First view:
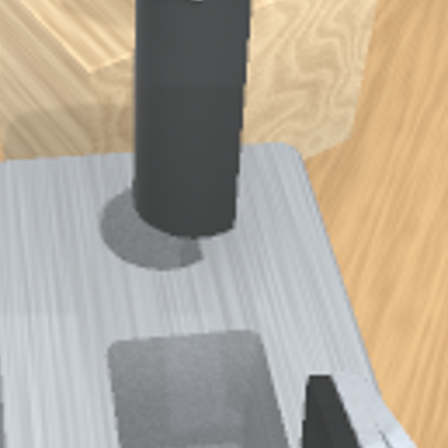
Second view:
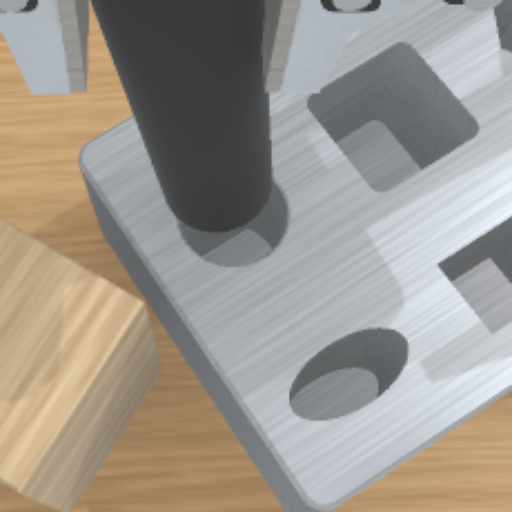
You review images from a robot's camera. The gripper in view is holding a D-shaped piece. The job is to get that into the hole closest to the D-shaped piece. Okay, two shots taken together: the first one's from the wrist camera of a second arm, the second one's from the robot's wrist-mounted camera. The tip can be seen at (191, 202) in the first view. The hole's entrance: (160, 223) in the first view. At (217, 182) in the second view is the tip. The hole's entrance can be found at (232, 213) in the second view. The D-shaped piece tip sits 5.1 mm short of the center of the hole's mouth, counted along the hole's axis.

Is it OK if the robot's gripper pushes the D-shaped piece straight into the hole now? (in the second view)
Not yet. Tilt the D-shaped piece's top 4° right and 3° away from the camera, pivoting on its tip. Shift the D-shaped piece 3.4 mm right and 4.9 mm towards the camera. Then slide it straight in.
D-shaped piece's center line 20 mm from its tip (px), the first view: (195, 121)
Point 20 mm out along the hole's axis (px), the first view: (165, 149)
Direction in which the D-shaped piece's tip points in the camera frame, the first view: [-0.02, 0.81, 0.58]
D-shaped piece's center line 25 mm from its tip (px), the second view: (207, 132)
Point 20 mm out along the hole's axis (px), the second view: (234, 173)
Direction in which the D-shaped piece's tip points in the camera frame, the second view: [0.14, 0.25, 0.96]
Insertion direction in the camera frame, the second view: [0.07, 0.31, 0.95]
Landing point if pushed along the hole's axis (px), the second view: (217, 192)
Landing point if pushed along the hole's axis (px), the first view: (190, 220)
